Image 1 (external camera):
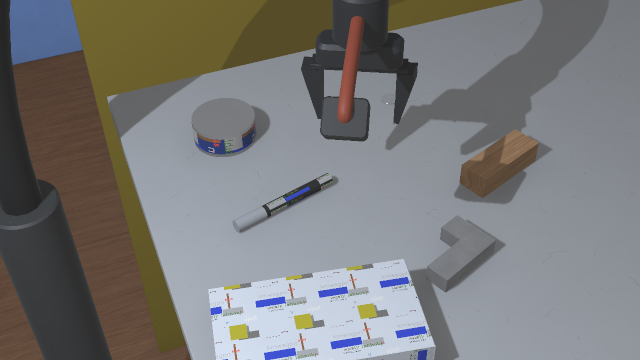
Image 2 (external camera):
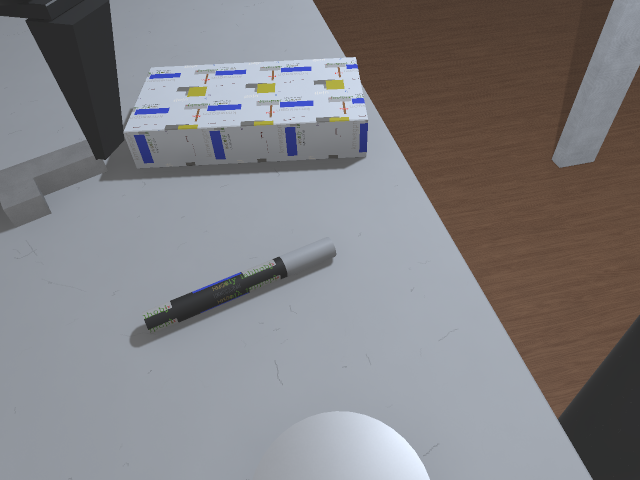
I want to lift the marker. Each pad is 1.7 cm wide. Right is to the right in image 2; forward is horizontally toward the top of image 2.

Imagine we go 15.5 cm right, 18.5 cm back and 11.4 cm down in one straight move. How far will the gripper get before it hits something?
About 22.3 cm
